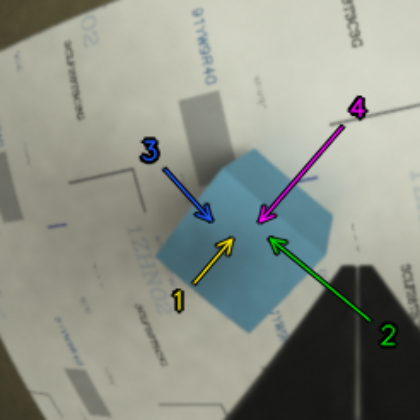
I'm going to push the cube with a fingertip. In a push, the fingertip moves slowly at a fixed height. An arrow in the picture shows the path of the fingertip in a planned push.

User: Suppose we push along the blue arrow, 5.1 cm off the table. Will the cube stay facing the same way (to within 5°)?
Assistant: Yes
